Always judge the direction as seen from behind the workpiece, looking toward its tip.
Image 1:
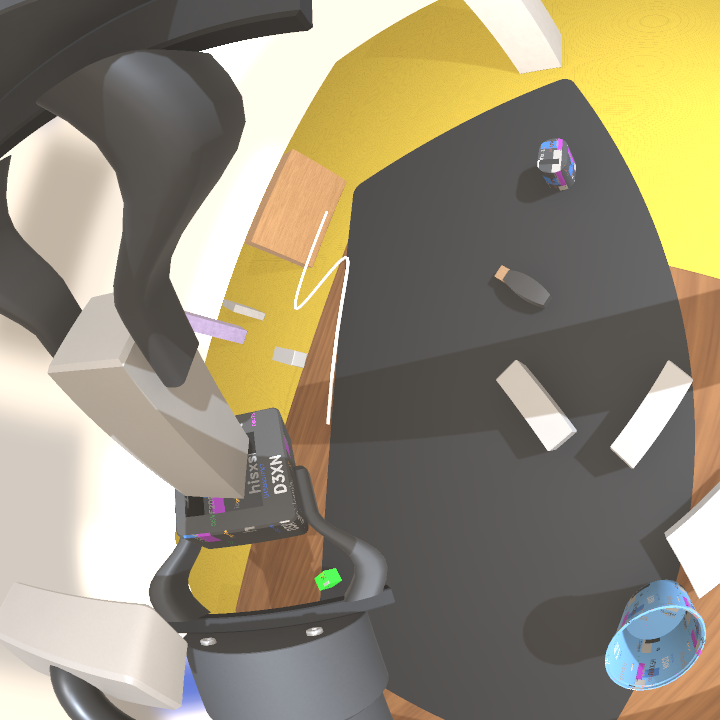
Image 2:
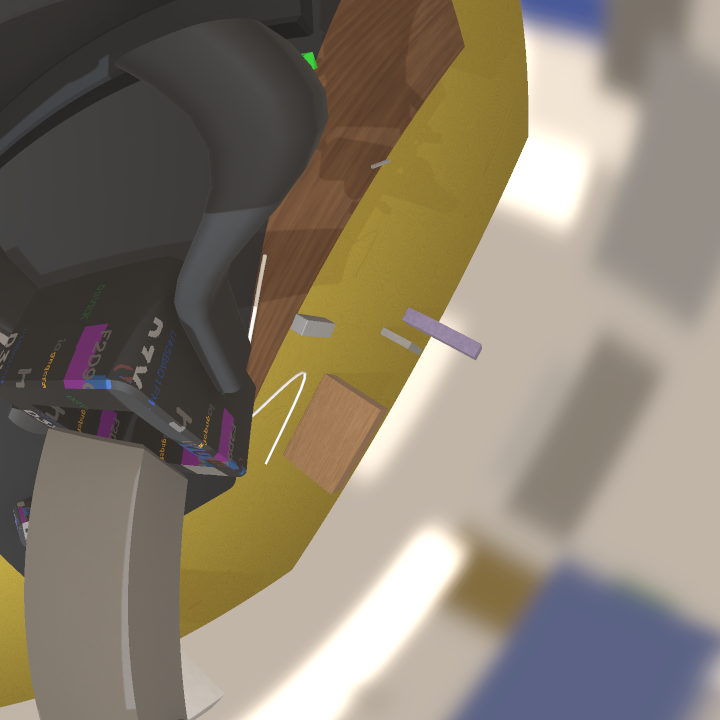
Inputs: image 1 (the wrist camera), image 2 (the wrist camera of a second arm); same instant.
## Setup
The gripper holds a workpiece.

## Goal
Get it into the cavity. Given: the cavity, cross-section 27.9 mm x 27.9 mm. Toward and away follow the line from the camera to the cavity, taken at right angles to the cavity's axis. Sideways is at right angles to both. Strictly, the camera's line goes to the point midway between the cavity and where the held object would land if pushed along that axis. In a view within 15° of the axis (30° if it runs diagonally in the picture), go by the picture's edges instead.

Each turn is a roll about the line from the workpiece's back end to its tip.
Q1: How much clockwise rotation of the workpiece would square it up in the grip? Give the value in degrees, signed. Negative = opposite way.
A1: 3.1

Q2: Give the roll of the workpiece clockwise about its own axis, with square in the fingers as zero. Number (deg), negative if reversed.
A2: -3.1
